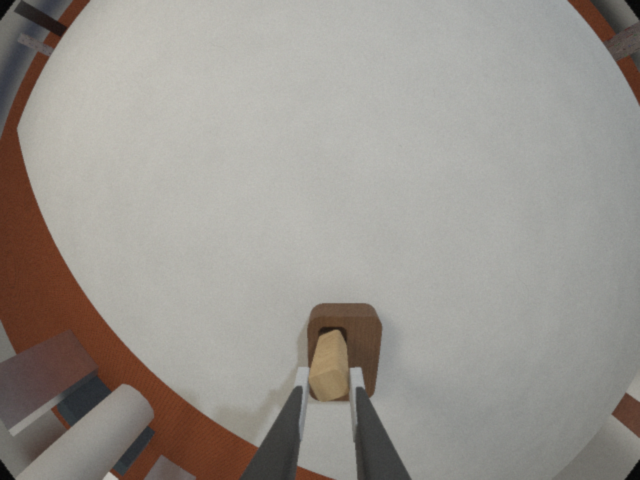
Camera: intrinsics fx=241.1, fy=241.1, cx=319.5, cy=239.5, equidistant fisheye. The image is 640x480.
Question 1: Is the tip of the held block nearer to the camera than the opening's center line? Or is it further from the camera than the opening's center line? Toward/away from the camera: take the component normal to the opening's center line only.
Further
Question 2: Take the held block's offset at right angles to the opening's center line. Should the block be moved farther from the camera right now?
No
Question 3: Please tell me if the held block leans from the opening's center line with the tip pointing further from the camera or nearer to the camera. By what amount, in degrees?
10 degrees further
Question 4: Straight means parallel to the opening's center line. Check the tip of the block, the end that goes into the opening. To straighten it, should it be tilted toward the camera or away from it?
Toward the camera
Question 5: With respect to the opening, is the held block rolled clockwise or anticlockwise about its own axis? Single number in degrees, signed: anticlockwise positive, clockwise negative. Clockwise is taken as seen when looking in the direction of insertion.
25
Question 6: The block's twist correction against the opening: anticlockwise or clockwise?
The twist correction is clockwise.
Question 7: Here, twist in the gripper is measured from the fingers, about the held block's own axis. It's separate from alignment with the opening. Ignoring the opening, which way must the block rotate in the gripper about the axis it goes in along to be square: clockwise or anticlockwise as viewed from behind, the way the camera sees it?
clockwise
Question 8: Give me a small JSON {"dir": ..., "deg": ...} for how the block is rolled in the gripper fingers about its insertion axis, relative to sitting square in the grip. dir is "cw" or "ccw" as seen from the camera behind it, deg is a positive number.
{"dir": "ccw", "deg": 24}
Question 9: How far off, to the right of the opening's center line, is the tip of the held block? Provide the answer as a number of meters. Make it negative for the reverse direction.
0.0000
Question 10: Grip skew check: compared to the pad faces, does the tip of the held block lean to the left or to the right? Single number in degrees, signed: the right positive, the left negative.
2
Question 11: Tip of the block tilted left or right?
Right
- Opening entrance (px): [332, 339]
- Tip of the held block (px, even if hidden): [332, 342]
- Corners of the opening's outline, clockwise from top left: [319, 327], [346, 327], [345, 350], [319, 350]
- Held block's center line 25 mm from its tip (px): [331, 355]
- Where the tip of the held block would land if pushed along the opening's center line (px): [332, 341]
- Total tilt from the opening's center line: 10 degrees
